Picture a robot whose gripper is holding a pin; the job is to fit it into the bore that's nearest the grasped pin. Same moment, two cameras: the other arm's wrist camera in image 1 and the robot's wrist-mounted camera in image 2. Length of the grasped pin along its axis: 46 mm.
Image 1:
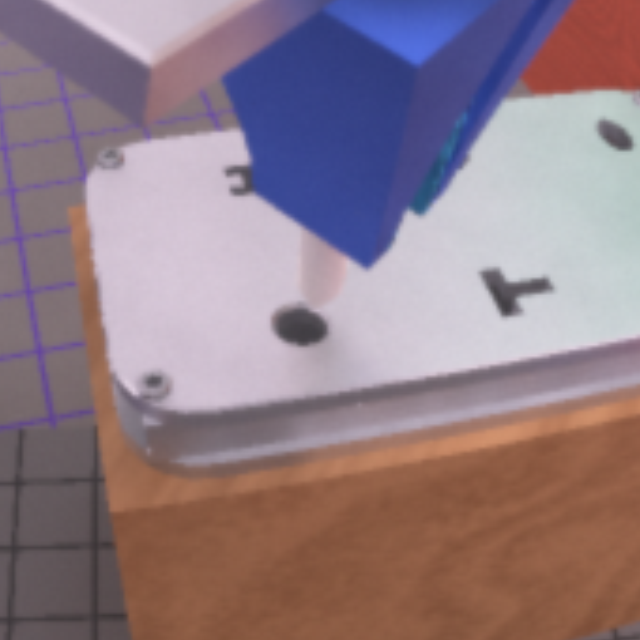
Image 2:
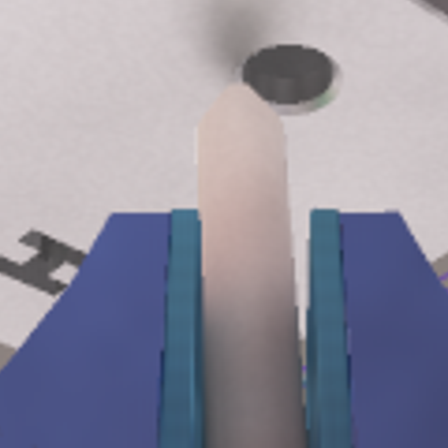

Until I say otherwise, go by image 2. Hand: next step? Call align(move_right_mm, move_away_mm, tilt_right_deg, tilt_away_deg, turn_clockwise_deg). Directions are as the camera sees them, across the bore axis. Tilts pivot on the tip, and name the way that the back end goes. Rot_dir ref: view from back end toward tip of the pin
align(4.1, -0.1, -2, 5, 0)
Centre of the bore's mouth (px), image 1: (301, 323)
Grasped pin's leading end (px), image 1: (316, 301)
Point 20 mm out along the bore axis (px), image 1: (307, 219)
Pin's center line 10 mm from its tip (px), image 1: (323, 255)
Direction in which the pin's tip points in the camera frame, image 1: [-0.03, 0.70, 0.71]
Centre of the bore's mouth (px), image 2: (288, 81)
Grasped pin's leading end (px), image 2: (238, 94)
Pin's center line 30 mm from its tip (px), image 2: (253, 396)
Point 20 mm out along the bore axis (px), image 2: (292, 282)
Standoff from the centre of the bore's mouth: 1 mm
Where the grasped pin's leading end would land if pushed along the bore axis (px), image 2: (238, 82)
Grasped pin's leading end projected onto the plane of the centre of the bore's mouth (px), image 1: (316, 307)
